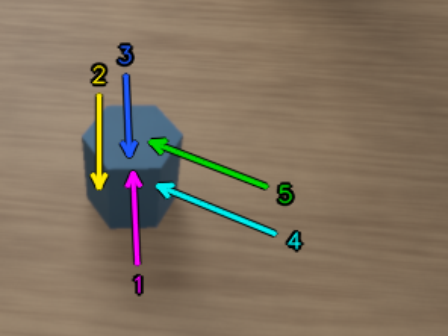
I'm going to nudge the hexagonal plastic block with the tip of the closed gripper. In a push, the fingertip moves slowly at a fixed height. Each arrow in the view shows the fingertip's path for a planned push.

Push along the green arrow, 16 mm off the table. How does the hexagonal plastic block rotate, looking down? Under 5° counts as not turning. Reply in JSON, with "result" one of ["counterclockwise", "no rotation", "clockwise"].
{"result": "counterclockwise"}
